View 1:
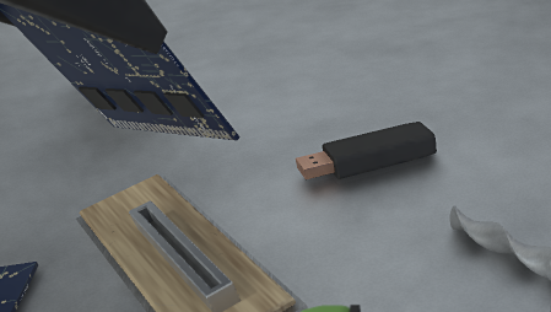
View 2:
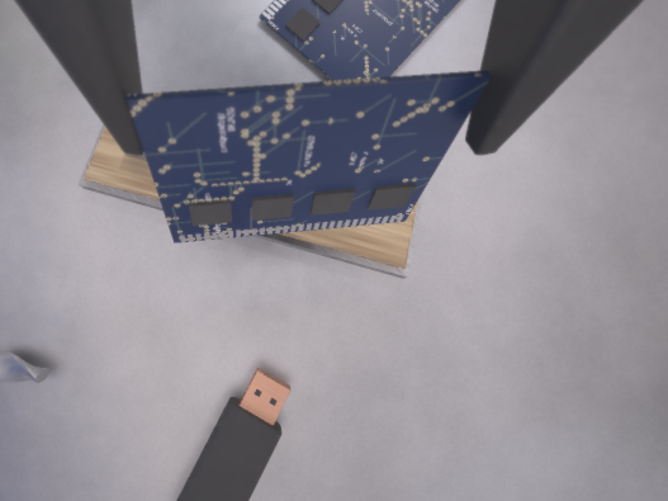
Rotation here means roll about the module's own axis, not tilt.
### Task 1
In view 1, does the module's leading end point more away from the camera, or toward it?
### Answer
Away

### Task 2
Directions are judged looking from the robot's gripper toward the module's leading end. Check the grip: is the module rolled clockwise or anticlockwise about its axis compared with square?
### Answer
Anticlockwise

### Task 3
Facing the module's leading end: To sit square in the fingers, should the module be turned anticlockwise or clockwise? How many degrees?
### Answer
Anticlockwise, 6 degrees

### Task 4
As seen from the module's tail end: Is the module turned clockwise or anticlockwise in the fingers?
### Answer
Anticlockwise
